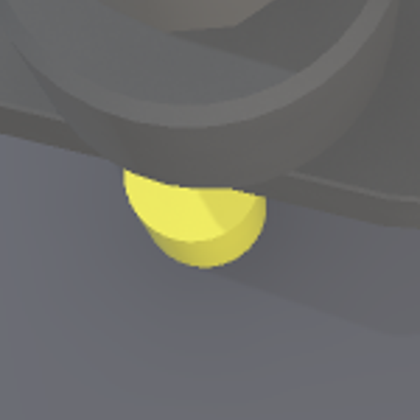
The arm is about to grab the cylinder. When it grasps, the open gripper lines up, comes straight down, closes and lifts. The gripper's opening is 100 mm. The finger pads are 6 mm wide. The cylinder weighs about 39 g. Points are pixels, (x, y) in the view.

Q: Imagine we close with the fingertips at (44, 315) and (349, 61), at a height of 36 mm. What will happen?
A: It's held firmly, and lifts cleanly.
